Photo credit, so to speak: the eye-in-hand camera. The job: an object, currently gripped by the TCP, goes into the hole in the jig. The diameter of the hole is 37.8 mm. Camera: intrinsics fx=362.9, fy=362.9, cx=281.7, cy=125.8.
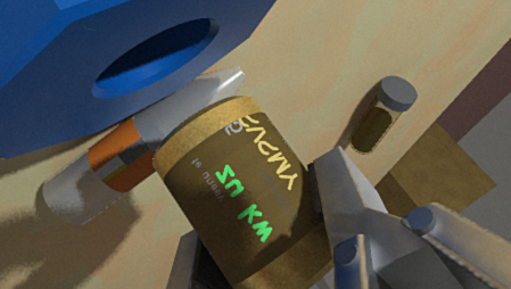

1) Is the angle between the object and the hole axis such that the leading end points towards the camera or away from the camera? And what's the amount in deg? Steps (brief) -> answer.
If it were straight, the object would be seen about 86° from end-on
It's seen about 74° from end-on
Its rear end leans 86 - 74 = 12° towards the camera, so its leading end points away from the camera
Answer: 12° away
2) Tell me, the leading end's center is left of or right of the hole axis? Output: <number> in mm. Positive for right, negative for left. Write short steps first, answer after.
Leading end at (202, 128), hole at (160, 60)
Gap along the axis ≈ 23.8 mm
Pushed straight in, it lands at (159, 61)
Its miss has a component of 1.7 px left
Scale that way ≈ 3.41 px/mm
Offset = 1.7 / 3.41 = 0.5 mm
Answer: -0.5
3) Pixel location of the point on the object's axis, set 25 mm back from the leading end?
(250, 196)
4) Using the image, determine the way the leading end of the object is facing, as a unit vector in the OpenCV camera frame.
[-0.59, -0.79, 0.16]
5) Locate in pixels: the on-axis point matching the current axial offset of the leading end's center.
(204, 127)
